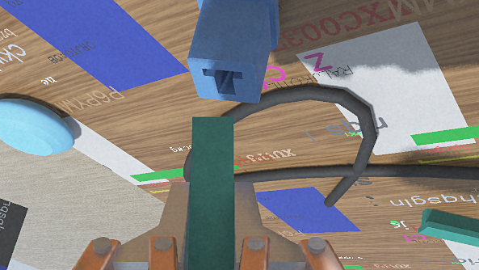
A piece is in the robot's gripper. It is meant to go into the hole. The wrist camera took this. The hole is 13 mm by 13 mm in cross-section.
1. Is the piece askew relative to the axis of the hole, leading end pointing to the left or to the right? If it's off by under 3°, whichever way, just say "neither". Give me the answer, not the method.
left

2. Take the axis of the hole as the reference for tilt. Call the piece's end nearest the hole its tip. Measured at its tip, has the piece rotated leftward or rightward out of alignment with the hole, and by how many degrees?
Leftward, 11.0°

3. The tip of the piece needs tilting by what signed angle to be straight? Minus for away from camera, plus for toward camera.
+4.1°

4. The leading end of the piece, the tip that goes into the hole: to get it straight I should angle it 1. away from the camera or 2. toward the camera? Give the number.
2
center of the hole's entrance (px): (224, 82)
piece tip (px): (213, 127)
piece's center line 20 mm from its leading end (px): (212, 184)
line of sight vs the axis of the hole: 56.7°
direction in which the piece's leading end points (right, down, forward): [0.00, -0.93, 0.36]
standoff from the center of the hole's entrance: 17.1 mm
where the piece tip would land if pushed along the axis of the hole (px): (224, 82)
